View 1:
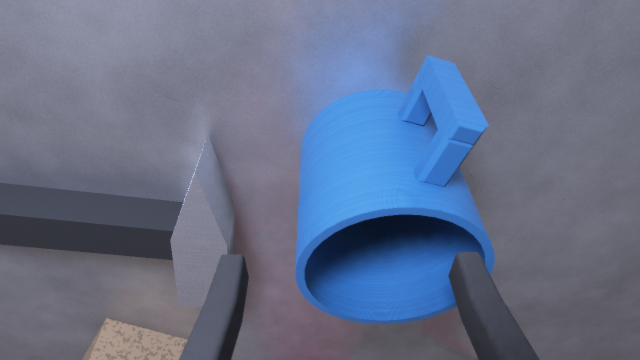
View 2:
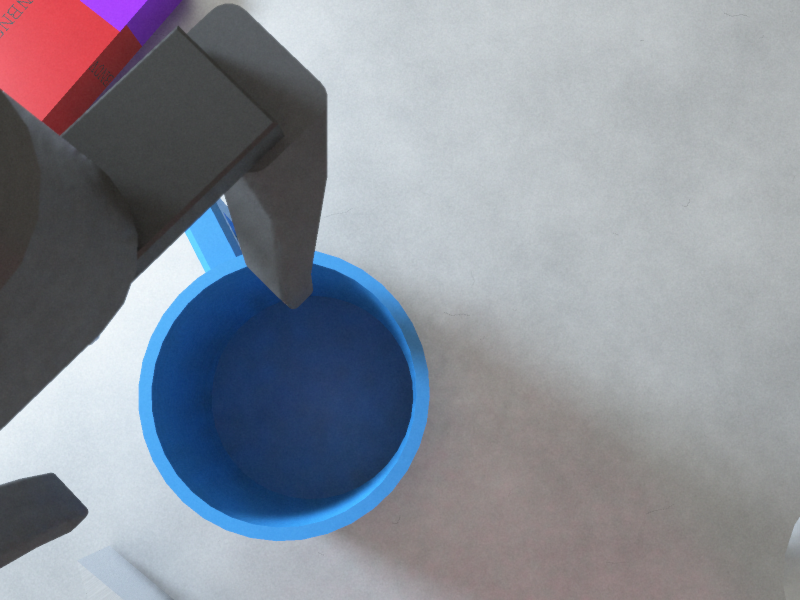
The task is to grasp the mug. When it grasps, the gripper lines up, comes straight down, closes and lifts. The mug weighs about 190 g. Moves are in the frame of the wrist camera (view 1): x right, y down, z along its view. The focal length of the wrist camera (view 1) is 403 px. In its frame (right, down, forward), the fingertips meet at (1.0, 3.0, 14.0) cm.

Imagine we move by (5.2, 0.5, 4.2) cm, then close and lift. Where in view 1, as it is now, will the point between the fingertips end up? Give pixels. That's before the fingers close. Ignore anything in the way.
(457, 257)

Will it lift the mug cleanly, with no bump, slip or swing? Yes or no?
Yes

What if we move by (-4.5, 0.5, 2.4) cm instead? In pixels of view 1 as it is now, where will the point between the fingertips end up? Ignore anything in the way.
(232, 267)

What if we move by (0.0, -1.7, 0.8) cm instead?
(347, 214)
